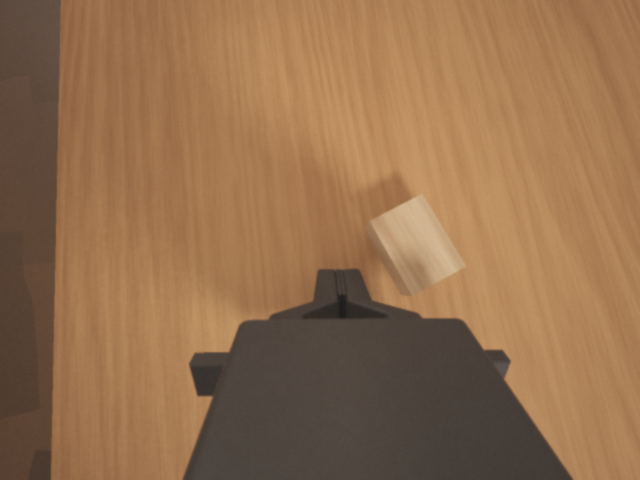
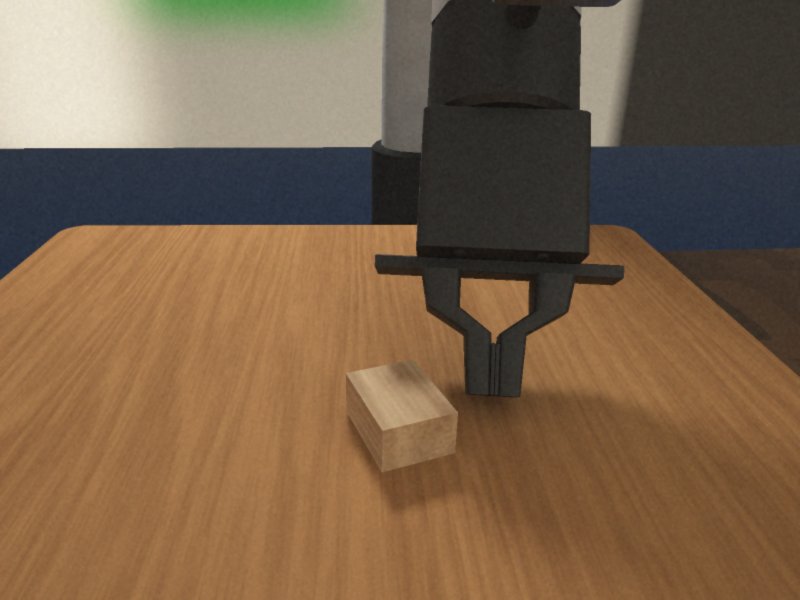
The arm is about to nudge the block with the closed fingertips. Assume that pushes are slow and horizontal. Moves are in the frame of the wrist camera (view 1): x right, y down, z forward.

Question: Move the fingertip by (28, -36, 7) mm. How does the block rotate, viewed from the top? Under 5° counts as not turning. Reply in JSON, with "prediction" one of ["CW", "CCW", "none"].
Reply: {"prediction": "CW"}
